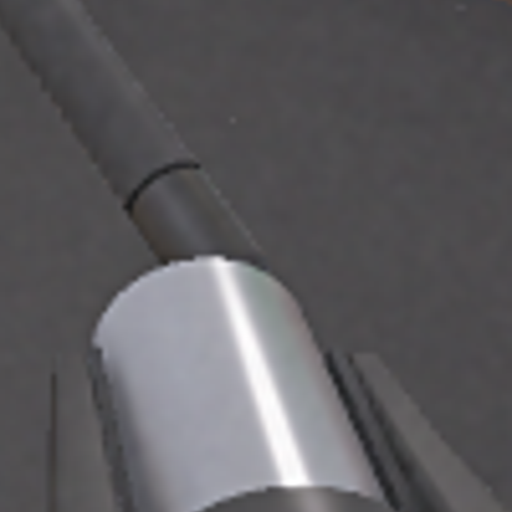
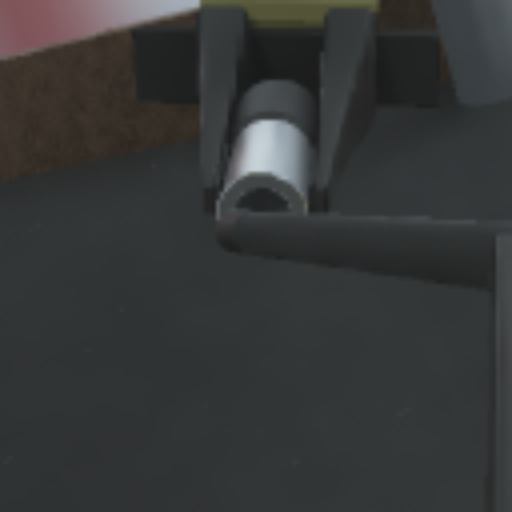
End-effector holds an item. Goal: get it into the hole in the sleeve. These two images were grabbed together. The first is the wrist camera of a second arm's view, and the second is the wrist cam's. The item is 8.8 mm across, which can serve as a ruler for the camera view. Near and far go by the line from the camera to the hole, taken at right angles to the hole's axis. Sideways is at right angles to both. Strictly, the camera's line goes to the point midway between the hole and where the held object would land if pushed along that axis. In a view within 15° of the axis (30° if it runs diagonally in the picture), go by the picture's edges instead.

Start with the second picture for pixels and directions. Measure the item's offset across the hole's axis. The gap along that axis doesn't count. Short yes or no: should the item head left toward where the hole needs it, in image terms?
No

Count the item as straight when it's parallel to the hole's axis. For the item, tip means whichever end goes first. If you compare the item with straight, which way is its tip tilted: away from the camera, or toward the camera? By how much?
Away from the camera, 28 degrees

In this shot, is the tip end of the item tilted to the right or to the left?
It's tilted to the left.

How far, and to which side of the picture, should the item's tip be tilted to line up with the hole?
19° to the right
